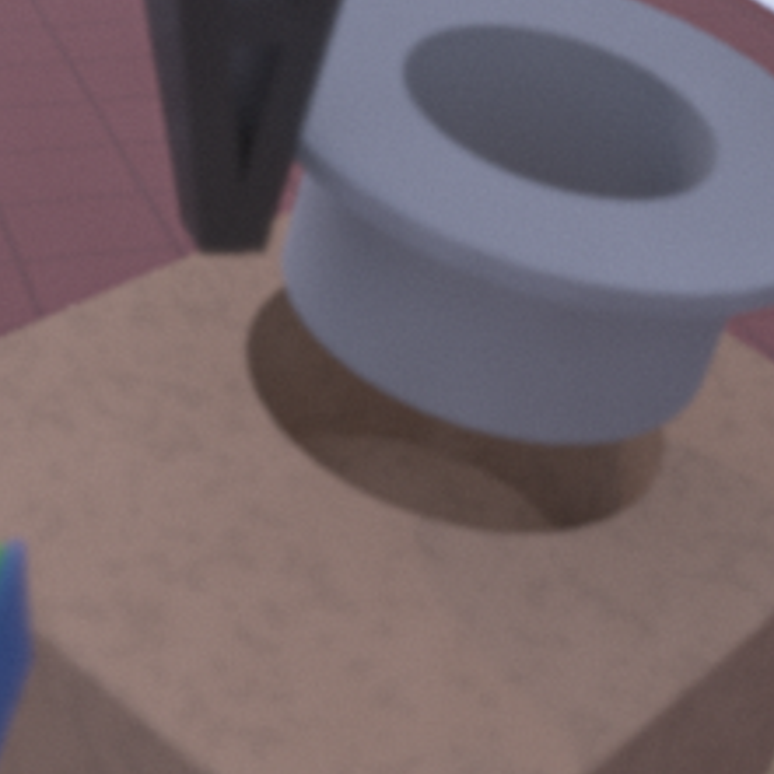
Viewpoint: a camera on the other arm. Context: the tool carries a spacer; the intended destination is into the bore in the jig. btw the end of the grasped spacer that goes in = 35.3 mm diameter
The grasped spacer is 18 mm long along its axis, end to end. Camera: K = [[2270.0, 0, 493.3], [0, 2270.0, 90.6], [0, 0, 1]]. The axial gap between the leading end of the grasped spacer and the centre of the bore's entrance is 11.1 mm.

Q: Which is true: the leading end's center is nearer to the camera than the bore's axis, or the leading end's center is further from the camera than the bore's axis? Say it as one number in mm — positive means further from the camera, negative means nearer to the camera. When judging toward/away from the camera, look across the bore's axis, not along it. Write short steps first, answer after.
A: Leading end at [496, 300], bore at [458, 387]
Gap along the axis ≈ 11.1 mm
Pushed straight in, it lands at [460, 409]
Its miss has a component of 20.3 px nearer to the camera
Scale that way ≈ 6.94 px/mm
Offset = 20.3 / 6.94 = 2.9 mm
=> -2.9
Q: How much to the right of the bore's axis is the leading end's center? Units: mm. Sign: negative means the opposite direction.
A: 0.8
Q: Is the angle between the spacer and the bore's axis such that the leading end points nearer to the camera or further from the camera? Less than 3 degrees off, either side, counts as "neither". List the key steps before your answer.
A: Leading end at [496, 300]
10 mm back along its center line: [531, 197]
If it were straight, that would be at [531, 197]
The difference has a component of 0.0 px further from the camera
At about 6.3 px/mm, that's 0.0 / 6.3 = 0.0 mm
Its back end leans asin(0.0 / 10) = 0° that way
=> neither
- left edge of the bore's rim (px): [253, 317]
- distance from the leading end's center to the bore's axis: 3.0 mm
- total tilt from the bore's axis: 0 degrees
